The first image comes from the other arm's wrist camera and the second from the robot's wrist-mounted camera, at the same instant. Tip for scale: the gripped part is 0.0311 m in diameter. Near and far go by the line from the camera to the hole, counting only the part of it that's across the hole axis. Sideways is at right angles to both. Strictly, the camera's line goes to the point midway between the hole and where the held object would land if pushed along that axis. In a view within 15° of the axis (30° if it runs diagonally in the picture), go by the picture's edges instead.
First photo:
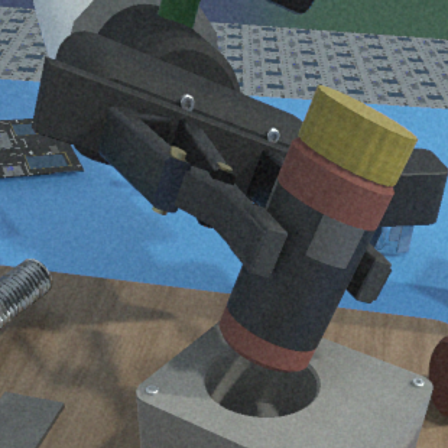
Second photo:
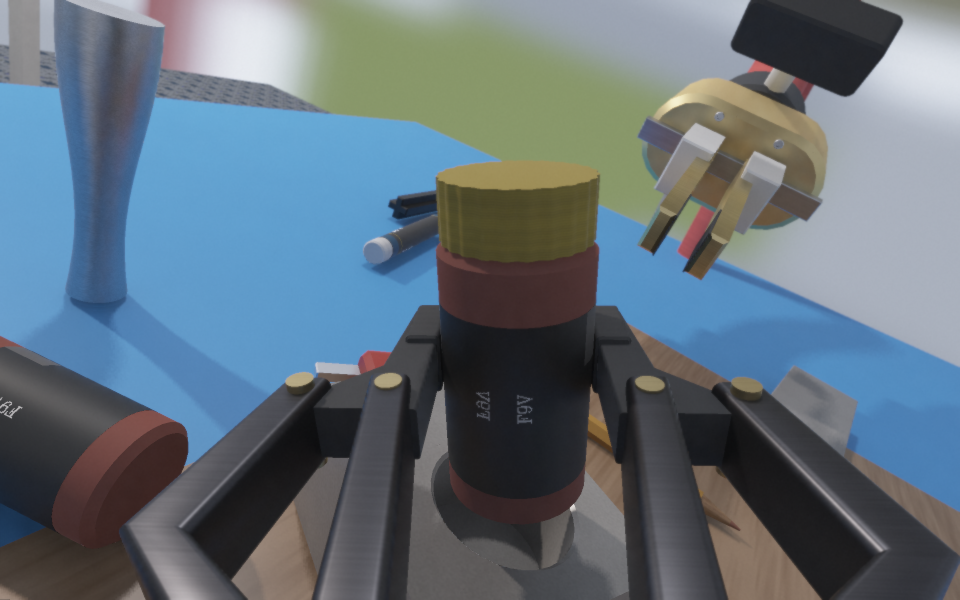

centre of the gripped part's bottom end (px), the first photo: [262, 348]
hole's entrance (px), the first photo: [261, 379]
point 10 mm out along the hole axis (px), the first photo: [263, 353]
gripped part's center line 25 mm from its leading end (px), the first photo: [295, 275]
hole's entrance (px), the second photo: [506, 499]
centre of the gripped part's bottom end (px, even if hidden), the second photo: [516, 478]
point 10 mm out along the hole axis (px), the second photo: [521, 469]
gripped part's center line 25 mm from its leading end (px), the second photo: [516, 387]
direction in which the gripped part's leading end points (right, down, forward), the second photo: [0.03, 0.92, 0.40]
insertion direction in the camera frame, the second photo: [-0.33, 0.85, 0.40]
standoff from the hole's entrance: 9.7 mm
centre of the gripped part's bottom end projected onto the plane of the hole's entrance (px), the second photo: [502, 507]
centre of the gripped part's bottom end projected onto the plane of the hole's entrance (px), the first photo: [260, 373]
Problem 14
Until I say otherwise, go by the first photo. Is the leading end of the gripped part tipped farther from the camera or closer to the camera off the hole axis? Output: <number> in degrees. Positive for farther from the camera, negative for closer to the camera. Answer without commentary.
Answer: -9.5
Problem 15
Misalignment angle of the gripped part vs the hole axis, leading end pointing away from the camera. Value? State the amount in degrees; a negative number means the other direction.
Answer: -9.5
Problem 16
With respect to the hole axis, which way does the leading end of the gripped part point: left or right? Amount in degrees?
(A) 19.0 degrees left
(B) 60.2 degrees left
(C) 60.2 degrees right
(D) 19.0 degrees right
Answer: A
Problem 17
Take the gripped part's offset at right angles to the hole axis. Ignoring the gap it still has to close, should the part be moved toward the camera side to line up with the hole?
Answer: Yes
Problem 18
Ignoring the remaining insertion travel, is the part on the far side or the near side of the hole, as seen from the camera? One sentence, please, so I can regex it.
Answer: It is on the far side.
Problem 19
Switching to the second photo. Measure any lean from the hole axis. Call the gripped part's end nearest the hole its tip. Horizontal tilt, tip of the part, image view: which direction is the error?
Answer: Right
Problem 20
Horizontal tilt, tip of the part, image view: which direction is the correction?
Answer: Left
